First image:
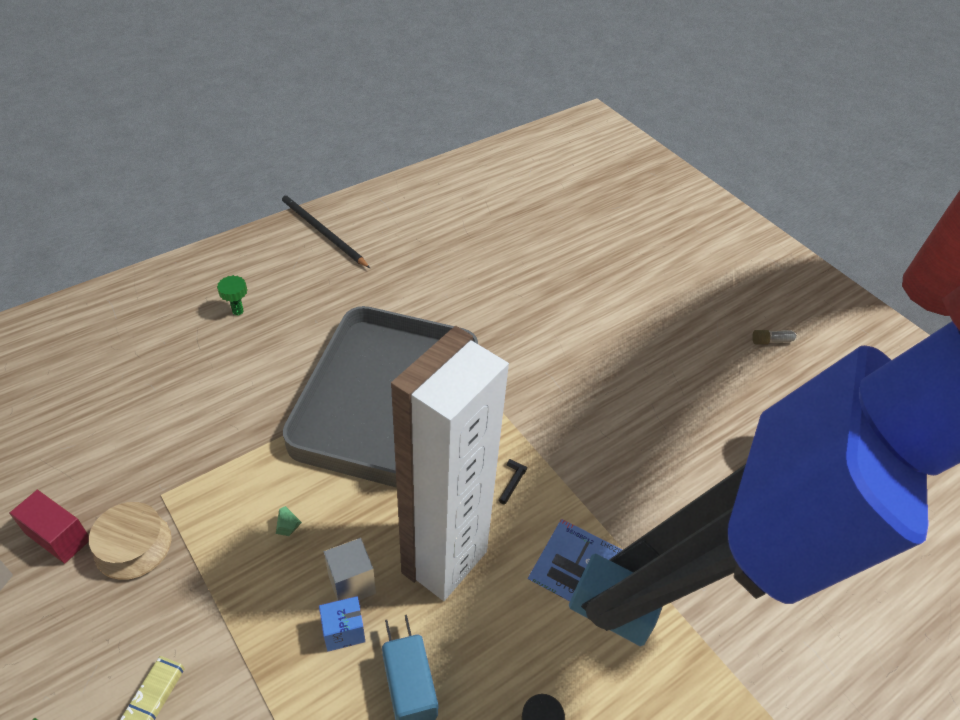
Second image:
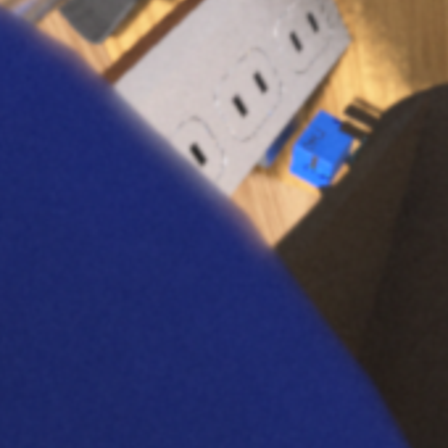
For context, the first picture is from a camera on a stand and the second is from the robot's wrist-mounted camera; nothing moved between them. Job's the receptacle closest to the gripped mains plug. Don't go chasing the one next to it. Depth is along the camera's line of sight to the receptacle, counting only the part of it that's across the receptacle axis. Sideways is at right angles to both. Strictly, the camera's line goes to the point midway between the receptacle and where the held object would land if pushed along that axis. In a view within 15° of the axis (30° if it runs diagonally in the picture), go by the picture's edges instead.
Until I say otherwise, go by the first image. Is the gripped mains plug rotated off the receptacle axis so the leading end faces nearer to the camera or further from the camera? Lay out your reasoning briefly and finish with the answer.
If it were straight, the gripped mains plug would be seen about 80° from end-on
It's seen about 87° from end-on
Its tail end leans 87 - 80 = 7° further from the camera, so its leading end points nearer to the camera
Final answer: nearer
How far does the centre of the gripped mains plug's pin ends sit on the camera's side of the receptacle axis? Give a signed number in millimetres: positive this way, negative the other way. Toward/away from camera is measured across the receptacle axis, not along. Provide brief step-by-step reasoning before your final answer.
The first image: leading end at (551, 564), receptacle at (468, 506)
The second image: leading end at (336, 182), receptacle at (186, 168)
Let g be the gap along the axis, d the offset away from the first image's camera, and s the offset downward in the first image
s ≈ 0.0 mm
In the first image it looks 57.0 mm out along the axis: 0.96 g + 0.29 d = 57.0
In the second image it looks -1.8 mm across the axis (down is positive): -0.97 d + 0.22 s = -1.8
Solving: g = 58.8 mm, d = 1.9 mm
Final answer: -1.9
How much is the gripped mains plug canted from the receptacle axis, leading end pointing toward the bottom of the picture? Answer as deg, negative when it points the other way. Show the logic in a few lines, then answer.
Leading end at (551, 564)
50 mm back along its center line: (633, 607)
If it were straight, that would be at (627, 618)
The difference has a component of 12.3 px toward the top of the picture
At about 1.86 px/mm, that's 12.3 / 1.86 = 6.6 mm
Its tail end leans asin(6.6 / 50) = 8° that way, so its leading end points toward the bottom of the picture
Final answer: 8
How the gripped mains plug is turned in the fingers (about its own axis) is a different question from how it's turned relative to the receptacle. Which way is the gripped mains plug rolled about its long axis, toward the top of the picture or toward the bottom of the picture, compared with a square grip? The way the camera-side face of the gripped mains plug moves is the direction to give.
down
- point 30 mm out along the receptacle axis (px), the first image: (509, 534)
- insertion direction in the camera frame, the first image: [-0.79, -0.48, 0.38]
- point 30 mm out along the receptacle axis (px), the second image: (253, 178)
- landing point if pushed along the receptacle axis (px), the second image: (188, 162)
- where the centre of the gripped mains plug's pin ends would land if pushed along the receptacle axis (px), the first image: (469, 506)
